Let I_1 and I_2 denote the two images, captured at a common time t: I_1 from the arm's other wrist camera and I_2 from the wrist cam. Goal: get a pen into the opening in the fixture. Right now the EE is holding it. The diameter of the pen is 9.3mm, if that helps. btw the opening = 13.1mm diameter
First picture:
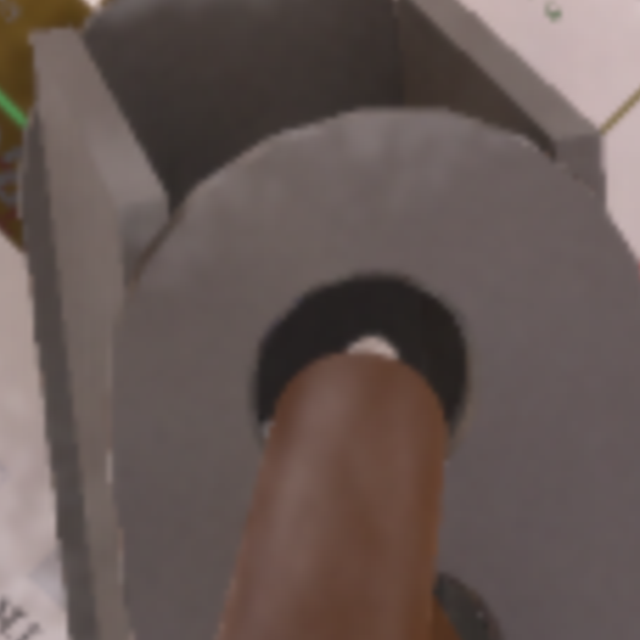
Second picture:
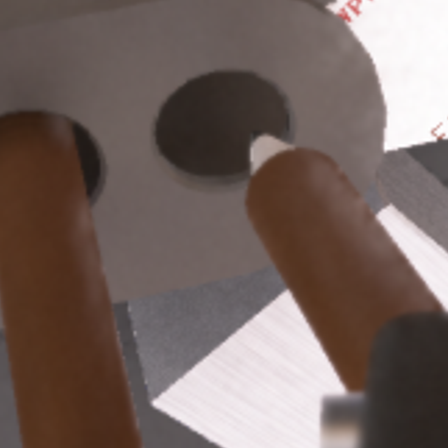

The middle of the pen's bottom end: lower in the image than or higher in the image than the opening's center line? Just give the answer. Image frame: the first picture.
Higher
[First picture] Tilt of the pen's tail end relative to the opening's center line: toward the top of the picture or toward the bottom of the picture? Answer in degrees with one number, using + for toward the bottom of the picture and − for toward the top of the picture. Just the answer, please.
-2
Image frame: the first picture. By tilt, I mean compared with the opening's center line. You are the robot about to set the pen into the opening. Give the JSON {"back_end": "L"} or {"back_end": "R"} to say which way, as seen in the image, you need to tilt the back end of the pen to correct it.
{"back_end": "R"}
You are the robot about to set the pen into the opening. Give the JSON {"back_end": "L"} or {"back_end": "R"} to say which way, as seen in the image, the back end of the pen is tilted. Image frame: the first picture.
{"back_end": "L"}
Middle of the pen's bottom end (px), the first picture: (375, 338)
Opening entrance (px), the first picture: (366, 386)
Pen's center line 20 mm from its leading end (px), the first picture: (355, 454)
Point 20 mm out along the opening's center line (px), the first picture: (447, 515)
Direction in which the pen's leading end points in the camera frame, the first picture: [0.00, -0.18, 0.98]
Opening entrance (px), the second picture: (224, 133)
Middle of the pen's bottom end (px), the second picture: (255, 134)
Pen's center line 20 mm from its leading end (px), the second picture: (305, 211)
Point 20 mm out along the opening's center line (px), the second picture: (267, 265)
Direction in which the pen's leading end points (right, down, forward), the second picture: [-0.30, -0.52, 0.80]
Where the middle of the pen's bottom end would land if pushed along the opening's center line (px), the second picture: (254, 133)
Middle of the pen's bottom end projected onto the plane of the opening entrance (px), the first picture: (374, 337)
